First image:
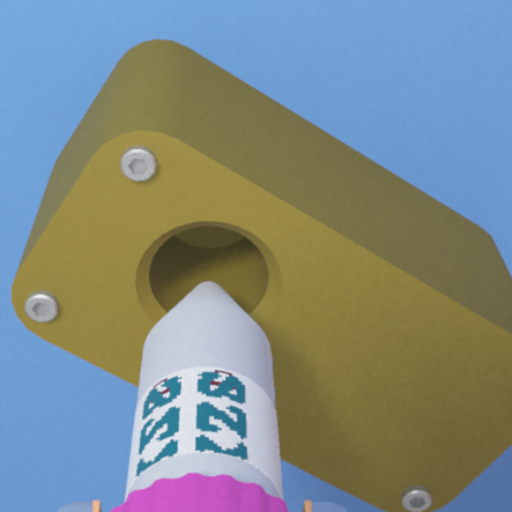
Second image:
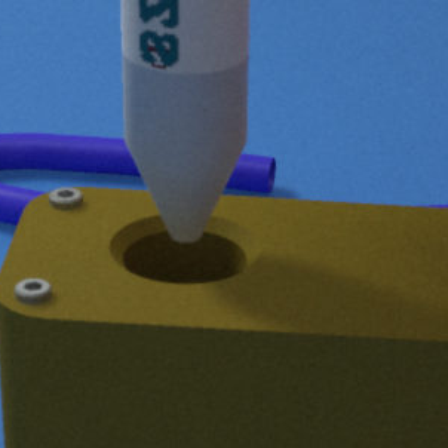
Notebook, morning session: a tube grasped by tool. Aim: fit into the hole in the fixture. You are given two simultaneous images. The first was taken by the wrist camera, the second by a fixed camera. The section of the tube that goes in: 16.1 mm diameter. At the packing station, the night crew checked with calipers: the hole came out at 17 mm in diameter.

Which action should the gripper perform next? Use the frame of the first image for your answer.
It's lined up and straight, so slide it straight in.
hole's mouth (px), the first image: (208, 284)
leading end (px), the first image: (208, 293)
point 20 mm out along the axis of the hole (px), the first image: (206, 375)
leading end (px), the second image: (185, 235)
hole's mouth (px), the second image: (185, 247)
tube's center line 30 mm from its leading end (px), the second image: (185, 24)
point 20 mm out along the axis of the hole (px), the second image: (185, 111)
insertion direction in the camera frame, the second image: [-0.06, 0.84, 0.54]
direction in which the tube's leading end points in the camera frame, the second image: [-0.06, 0.84, 0.54]
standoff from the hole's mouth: 1.9 mm
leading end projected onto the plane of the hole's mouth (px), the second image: (185, 248)
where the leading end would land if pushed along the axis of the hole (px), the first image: (208, 286)
